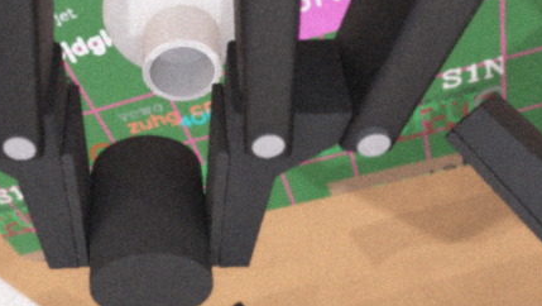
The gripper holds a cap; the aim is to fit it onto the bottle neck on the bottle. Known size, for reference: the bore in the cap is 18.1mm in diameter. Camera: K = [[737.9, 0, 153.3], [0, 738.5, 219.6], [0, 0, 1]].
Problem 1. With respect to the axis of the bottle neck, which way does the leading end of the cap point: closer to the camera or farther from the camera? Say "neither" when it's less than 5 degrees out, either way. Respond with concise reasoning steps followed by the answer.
If it were straight, the cap would be seen about 49° from end-on
It's seen about 49° from end-on
Its tail end leans 49 - 49 = 0°
Answer: neither

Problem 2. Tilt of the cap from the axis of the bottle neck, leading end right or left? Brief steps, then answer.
Leading end at (146, 172)
20 mm back along its center line: (150, 255)
If it were straight, that would be at (145, 255)
The difference has a component of 4.3 px right
At about 5.52 px/mm, that's 4.3 / 5.52 = 0.8 mm
Its tail end leans asin(0.8 / 20) = 2° that way, so its leading end points left
Answer: left

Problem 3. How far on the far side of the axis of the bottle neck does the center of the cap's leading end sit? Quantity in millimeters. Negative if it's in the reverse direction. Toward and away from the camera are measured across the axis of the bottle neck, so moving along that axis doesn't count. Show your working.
Leading end at (146, 172), bottle neck at (182, 72)
Gap along the axis ≈ 26.5 mm
Pushed straight on, it lands at (147, 81)
Its miss has a component of 8.1 px farther from the camera
Scale that way ≈ 3.5 px/mm
Offset = 8.1 / 3.5 = 2.3 mm
Answer: 2.3
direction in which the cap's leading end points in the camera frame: [-0.04, -0.79, 0.61]
